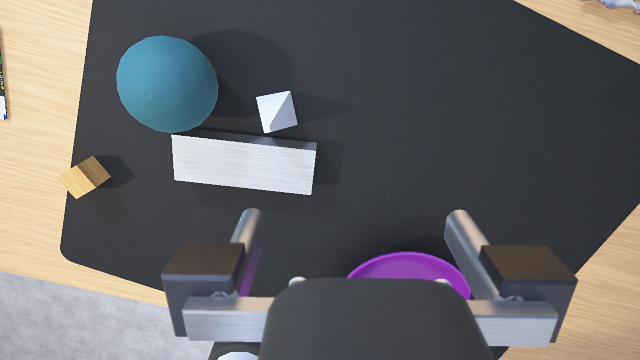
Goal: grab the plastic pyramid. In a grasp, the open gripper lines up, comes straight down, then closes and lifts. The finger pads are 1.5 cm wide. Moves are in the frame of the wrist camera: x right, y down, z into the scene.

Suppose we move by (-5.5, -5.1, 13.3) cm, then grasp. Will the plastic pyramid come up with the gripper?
No

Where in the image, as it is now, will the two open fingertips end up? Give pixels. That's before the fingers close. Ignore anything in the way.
(220, 135) and (309, 136)
